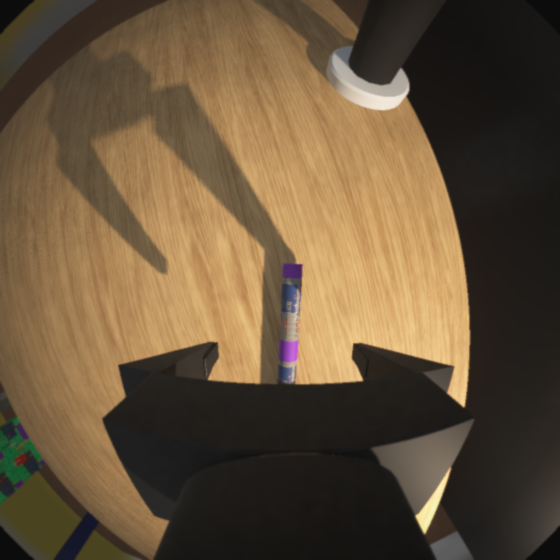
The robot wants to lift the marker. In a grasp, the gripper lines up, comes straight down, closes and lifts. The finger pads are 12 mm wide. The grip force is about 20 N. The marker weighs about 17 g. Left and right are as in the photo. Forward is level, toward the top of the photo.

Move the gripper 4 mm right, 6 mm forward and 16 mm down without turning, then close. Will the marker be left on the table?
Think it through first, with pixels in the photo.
Open fingertips: (228, 335) and (351, 335)
Their height above the table: 23 mm
Way in: clear.
Between the pads: nothing. They close 7 mm short of it.
Answer: Yes.

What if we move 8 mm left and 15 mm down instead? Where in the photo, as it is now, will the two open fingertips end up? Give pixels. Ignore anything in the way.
(214, 342) and (336, 344)

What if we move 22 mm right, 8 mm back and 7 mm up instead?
(248, 366) and (382, 362)
